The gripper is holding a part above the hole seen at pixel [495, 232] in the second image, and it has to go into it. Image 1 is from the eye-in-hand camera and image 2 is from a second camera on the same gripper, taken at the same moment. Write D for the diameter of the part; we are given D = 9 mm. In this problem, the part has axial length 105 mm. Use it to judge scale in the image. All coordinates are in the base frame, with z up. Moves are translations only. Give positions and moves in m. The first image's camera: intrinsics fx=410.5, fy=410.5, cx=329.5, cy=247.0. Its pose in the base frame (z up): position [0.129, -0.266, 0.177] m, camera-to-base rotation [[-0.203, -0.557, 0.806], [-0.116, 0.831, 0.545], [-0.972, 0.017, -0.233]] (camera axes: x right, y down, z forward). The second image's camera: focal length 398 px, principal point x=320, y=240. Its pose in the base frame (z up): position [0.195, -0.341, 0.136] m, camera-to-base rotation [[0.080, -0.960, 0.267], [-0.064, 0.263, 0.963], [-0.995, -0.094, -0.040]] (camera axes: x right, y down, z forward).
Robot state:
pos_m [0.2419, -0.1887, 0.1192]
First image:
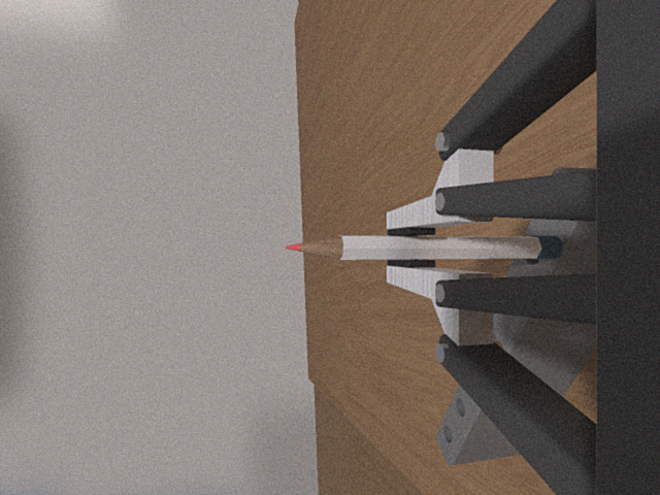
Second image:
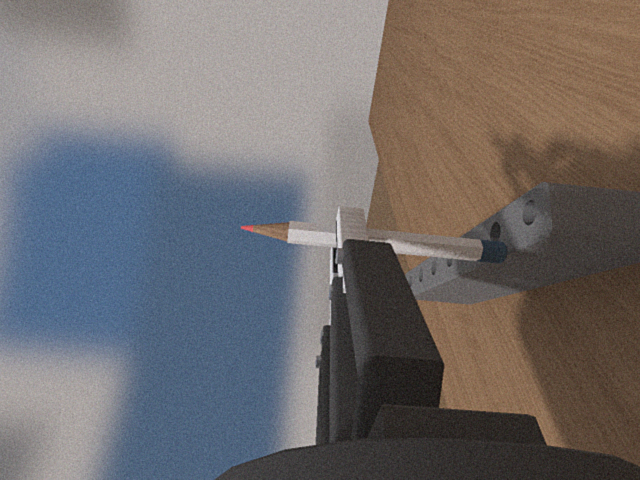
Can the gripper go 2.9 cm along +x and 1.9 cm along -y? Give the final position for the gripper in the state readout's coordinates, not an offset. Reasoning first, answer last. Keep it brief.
Now at [0.2419, -0.1887, 0.1192]
Move by [0.0290, -0.0190, 0.0000]
x: 0.2419 + 0.0290 = 0.2709
y: -0.1887 - 0.0190 = -0.2077
z: 0.1192 + 0.0000 = 0.1192
So: [0.2709, -0.2077, 0.1192]
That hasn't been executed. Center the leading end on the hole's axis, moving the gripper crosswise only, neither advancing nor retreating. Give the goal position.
[0.2543, -0.1770, 0.1192]
